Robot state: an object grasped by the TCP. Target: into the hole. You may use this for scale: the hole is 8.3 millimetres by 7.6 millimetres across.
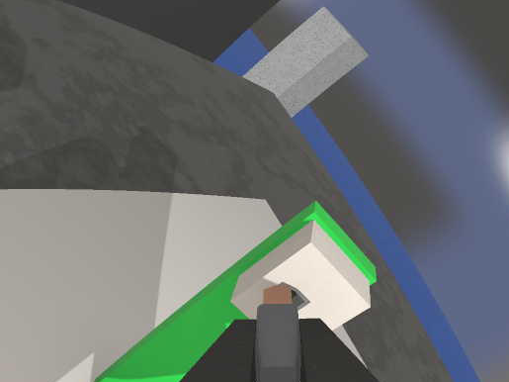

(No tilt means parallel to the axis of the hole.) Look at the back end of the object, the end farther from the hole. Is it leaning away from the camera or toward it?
Toward it

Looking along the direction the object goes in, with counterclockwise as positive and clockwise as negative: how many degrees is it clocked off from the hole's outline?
48°

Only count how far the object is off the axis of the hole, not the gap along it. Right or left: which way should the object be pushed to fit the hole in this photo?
It should be pushed to the right.

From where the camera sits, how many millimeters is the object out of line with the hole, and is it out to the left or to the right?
2.1 mm, to the left

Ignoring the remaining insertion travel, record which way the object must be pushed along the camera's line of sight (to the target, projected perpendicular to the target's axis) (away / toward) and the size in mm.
Away, 0.9 mm

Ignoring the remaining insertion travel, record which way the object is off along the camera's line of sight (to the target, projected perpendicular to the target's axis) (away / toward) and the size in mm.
Toward, 0.9 mm

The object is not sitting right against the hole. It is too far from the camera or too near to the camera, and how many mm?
Too near to the camera, by 0.9 mm.

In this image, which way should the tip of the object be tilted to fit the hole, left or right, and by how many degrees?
Right, 7 degrees

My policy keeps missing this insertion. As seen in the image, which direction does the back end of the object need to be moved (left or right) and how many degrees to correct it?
Left, 7 degrees

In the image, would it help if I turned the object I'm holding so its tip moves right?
Yes
